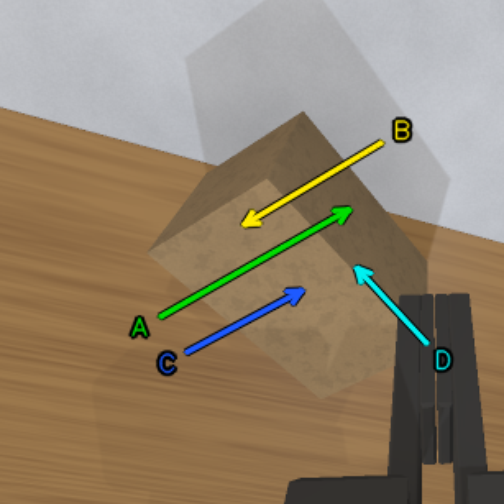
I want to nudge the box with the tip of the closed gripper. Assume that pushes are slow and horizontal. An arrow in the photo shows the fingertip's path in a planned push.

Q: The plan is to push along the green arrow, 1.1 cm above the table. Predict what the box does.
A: It slides, and turns clockwise by about 35° (seen from above).
